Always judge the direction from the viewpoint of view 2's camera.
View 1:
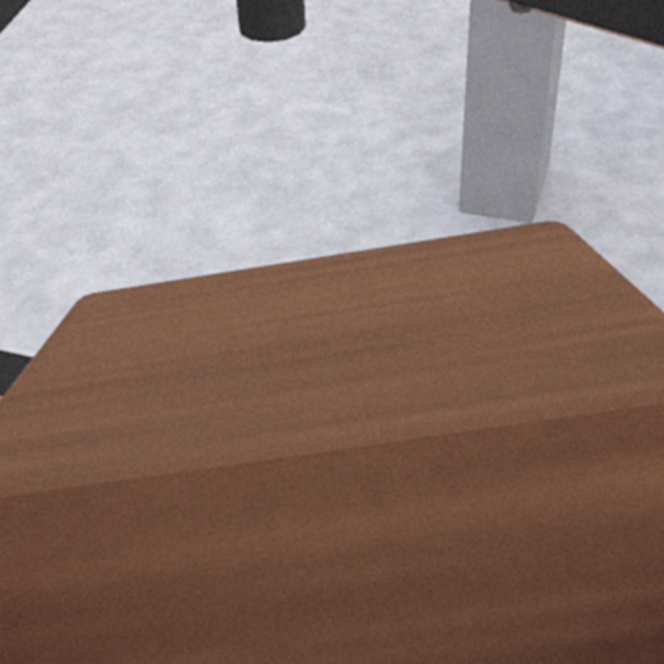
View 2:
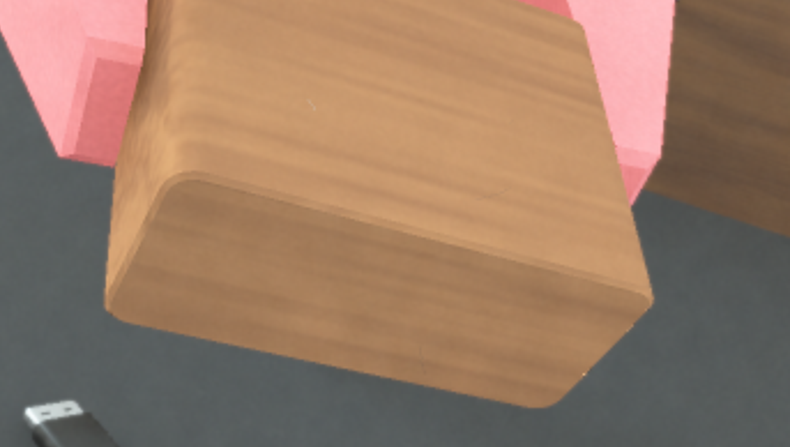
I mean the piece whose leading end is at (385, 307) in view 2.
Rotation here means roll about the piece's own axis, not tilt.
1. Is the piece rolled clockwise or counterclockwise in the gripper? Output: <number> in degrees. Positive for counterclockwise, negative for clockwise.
-6
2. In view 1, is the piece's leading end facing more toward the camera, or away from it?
Away
